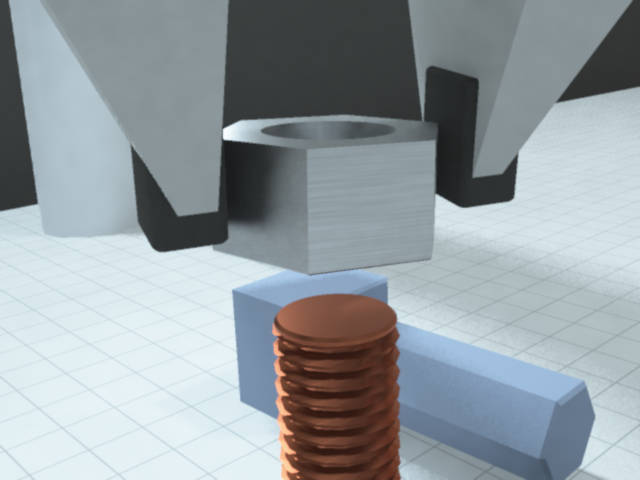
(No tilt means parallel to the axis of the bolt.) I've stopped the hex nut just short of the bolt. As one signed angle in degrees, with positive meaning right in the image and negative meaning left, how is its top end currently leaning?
2°
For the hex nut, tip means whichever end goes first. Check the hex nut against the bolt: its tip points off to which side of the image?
Left
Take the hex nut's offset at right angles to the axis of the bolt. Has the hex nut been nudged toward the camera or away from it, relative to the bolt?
Away from it
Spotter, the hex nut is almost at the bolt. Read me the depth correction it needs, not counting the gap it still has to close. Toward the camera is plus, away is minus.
+3.7 mm
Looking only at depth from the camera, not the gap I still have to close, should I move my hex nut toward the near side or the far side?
Toward the near side.
